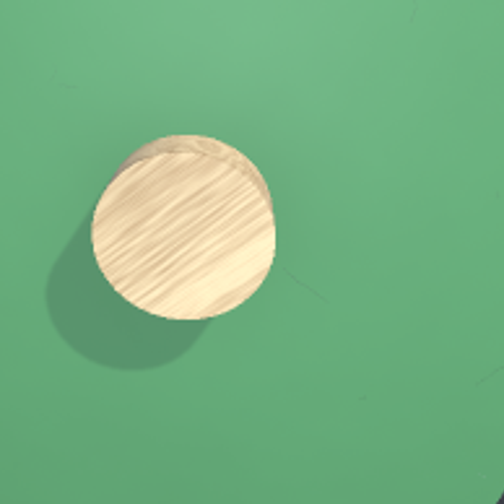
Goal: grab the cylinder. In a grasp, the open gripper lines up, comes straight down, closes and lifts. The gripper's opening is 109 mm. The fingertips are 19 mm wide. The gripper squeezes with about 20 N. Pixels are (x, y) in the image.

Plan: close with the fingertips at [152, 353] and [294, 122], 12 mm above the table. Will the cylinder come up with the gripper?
Yes
